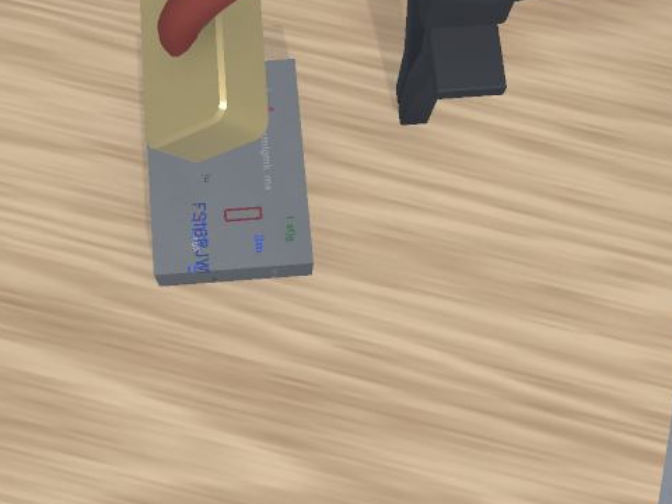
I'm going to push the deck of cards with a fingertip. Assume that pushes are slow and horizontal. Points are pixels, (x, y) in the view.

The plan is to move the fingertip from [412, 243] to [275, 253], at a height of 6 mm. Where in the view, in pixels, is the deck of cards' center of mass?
[227, 172]

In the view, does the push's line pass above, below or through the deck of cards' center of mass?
Below it

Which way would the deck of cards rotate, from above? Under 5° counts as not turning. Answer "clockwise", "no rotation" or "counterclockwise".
clockwise
